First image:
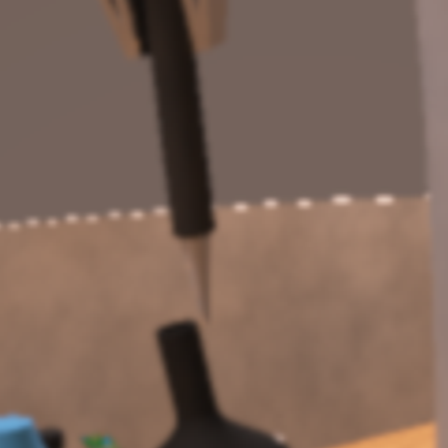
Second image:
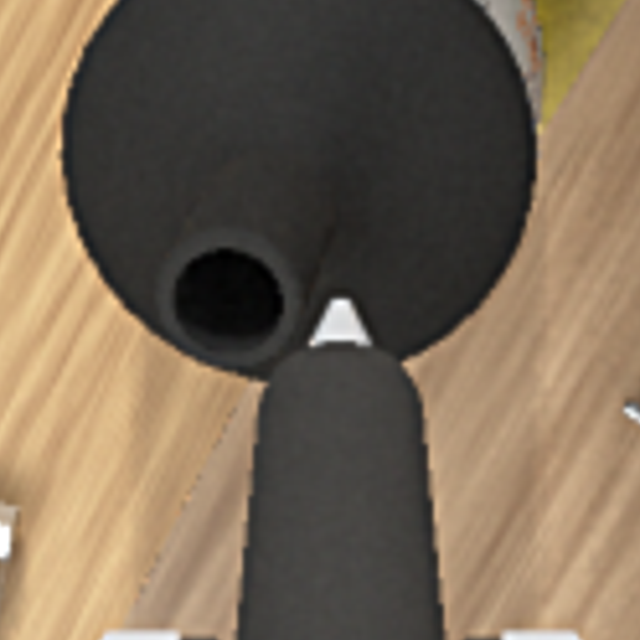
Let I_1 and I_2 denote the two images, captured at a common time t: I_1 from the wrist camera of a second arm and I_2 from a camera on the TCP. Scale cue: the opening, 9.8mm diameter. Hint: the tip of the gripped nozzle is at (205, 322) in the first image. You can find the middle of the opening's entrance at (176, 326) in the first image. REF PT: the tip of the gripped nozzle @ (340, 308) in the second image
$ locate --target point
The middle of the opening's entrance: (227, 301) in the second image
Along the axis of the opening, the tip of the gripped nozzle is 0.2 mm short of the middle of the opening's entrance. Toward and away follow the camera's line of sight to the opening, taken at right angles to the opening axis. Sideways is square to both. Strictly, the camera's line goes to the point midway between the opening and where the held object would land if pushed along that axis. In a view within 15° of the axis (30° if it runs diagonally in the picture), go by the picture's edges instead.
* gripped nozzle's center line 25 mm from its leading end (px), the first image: (195, 238)
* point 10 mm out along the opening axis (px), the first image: (168, 294)
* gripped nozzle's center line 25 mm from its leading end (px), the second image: (340, 409)
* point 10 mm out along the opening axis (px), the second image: (209, 339)
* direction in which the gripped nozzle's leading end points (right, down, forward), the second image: [0.00, -0.45, 0.89]
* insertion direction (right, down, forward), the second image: [0.10, -0.46, 0.88]
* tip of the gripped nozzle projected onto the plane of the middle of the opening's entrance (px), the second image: (340, 307)
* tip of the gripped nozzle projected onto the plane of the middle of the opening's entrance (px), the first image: (206, 323)
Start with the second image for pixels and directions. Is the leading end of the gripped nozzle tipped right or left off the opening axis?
left
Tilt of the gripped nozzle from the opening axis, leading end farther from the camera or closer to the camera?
farther
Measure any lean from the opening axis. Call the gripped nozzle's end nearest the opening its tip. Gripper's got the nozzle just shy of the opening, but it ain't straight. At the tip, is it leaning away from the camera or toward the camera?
Away
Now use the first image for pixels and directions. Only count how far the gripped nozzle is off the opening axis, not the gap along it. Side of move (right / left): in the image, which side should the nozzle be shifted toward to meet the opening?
Left
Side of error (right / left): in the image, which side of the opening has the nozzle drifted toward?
Right
